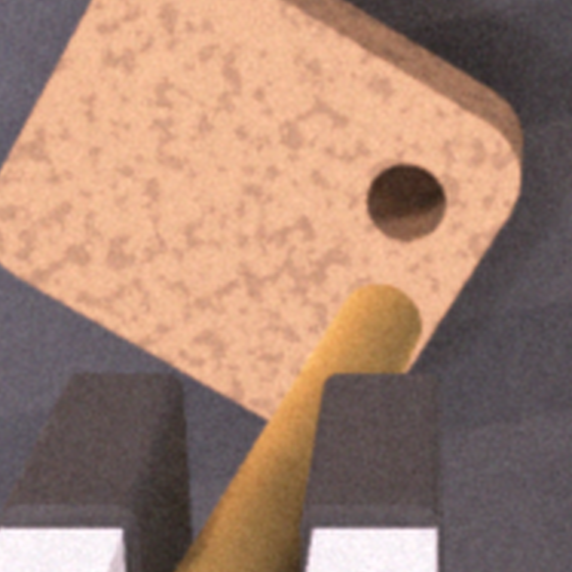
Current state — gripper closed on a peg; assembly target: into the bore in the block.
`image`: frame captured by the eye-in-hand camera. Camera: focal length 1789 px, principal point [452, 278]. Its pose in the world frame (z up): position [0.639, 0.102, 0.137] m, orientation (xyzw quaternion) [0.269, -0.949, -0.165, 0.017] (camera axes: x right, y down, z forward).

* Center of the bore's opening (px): [406, 202]
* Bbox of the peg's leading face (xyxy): [339, 283, 421, 363]
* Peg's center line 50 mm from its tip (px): [274, 520]
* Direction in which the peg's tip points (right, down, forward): [0.13, -0.29, 0.95]
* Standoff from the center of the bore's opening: 34.8 mm
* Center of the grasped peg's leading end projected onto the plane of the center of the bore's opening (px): [406, 226]
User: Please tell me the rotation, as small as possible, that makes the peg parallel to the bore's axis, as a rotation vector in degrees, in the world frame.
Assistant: [0, -5, 0]
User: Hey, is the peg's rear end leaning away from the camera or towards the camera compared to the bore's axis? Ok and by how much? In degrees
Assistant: Towards, 1 degree
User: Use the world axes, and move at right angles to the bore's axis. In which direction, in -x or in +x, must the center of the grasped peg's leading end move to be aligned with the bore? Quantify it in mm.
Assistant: +x, 1.6 mm
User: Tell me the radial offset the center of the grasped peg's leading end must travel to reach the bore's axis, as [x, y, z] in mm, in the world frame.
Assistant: [1.6, -2.7, 0.0]
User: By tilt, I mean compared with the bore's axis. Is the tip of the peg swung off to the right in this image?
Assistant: Yes.
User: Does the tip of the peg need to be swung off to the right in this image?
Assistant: No.
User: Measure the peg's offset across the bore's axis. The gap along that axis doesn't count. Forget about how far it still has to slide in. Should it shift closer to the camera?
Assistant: Yes
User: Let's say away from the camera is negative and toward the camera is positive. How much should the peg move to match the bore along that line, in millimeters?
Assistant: +3.0 mm
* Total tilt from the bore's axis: 5 degrees
